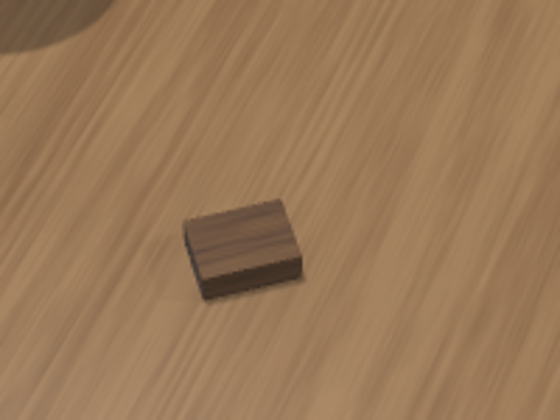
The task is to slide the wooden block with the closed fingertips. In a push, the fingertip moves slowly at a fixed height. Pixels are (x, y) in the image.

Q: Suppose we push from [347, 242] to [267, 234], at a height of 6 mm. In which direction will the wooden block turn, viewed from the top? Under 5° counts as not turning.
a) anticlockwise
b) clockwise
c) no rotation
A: a
